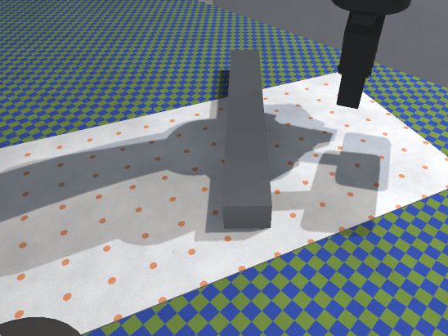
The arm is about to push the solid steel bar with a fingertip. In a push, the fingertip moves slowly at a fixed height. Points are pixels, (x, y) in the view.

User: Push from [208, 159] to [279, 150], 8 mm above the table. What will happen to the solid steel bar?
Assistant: It slides, and turns counterclockwise by about 25° (seen from above).

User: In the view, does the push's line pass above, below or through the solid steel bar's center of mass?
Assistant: Below it

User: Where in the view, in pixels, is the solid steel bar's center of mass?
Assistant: [245, 116]

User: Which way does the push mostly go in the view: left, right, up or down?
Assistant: right
